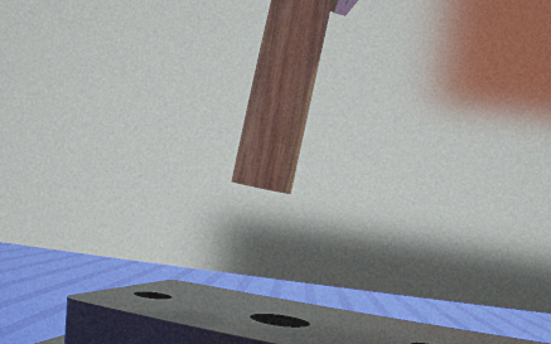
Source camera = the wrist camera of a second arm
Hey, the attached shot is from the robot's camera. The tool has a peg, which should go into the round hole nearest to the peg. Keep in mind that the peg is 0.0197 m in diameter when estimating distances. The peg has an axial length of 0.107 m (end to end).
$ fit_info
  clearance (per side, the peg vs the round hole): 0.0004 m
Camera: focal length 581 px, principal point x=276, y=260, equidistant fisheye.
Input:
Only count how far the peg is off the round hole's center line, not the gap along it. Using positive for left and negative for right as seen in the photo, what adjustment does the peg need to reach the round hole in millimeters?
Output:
-11.6 mm
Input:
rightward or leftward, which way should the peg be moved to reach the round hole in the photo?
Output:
rightward
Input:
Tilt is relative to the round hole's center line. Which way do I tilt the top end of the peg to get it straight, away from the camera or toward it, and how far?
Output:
Away from the camera, 3 degrees
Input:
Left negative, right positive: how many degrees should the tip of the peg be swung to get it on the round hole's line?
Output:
5°
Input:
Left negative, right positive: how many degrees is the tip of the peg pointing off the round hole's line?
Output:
-5°
